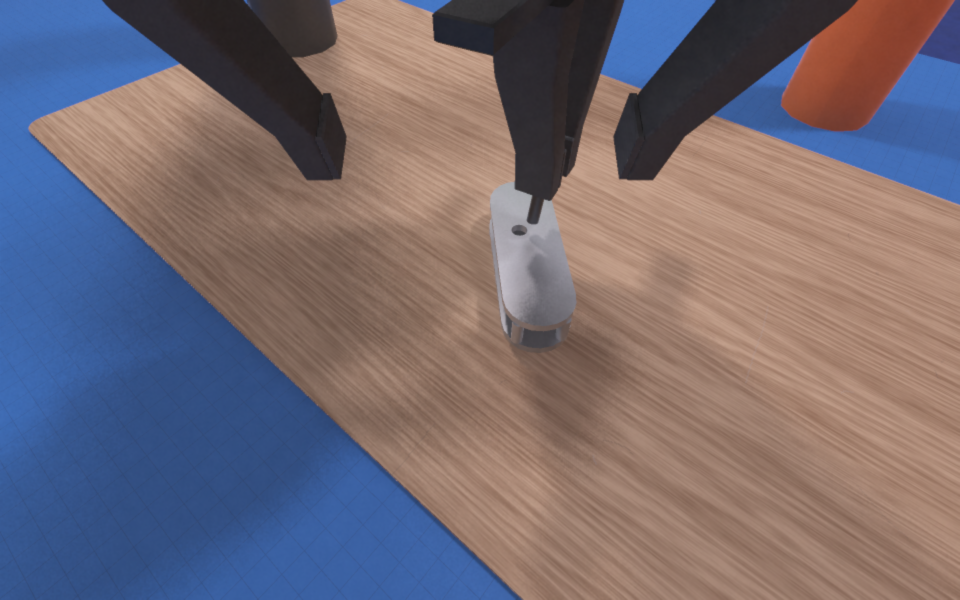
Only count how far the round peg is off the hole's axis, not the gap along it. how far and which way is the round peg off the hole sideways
5 mm right
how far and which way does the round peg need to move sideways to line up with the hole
5 mm left
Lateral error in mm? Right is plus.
5 mm
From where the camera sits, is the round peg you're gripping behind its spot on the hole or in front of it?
In front
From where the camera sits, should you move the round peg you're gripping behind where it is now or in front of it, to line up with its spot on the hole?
Behind
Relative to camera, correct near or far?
Far
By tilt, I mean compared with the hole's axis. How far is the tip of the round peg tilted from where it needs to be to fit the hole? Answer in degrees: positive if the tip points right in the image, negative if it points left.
-5°
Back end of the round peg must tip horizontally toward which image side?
Left
